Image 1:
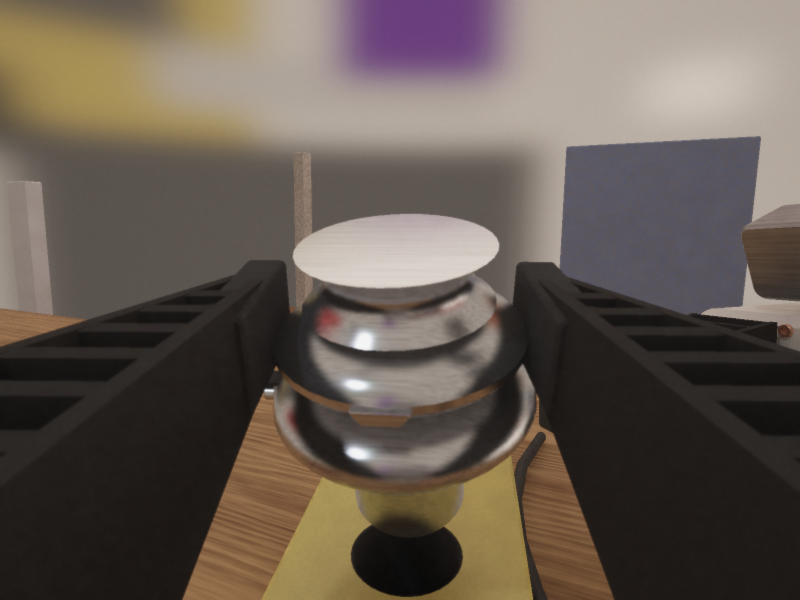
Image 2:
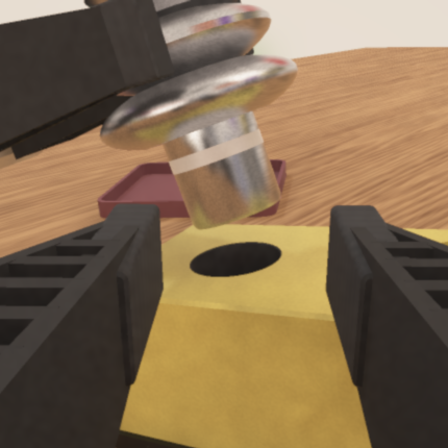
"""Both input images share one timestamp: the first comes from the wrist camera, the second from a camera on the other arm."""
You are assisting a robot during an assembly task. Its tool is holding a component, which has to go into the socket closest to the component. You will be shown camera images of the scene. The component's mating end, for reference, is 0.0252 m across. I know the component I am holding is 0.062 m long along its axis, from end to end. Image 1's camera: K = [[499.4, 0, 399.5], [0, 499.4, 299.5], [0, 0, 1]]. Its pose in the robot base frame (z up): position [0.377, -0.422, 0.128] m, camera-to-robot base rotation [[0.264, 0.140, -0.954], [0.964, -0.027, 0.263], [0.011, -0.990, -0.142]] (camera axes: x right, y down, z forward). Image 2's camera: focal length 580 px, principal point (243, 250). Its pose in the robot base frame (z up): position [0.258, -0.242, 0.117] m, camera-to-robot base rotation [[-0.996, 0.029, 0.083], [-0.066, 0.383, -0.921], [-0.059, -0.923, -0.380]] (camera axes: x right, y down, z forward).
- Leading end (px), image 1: (409, 493)
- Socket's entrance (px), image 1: (406, 552)
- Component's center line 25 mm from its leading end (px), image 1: (405, 408)
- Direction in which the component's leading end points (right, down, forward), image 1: [0.05, 0.89, 0.45]
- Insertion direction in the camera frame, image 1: [0.00, 0.97, 0.23]
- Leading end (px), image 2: (238, 212)
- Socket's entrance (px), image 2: (235, 258)
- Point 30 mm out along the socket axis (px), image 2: (219, 152)
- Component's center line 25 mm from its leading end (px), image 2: (206, 123)
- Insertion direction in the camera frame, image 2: [0.14, 0.93, 0.34]
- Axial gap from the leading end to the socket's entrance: 13.5 mm
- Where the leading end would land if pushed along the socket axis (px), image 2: (245, 259)
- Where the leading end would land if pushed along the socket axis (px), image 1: (409, 542)
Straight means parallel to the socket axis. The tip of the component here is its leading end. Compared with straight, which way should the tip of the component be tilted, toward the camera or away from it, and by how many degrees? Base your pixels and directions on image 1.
Toward the camera, 14°
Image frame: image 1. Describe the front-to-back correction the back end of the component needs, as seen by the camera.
Leaning away from the camera
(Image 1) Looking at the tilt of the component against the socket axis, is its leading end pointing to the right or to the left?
Right
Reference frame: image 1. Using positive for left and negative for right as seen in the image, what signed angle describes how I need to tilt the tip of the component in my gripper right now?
3°
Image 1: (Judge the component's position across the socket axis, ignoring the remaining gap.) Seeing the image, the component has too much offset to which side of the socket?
The right
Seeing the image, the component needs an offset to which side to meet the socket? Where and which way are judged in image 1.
The left
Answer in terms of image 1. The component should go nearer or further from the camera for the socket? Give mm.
Nearer, 3.1 mm.
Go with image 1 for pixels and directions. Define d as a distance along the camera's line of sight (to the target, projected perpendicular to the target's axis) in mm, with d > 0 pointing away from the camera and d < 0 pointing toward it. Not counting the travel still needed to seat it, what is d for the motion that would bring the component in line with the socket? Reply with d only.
-3.1
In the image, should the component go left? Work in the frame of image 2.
Yes
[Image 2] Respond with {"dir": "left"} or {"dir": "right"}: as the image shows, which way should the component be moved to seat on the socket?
{"dir": "left"}
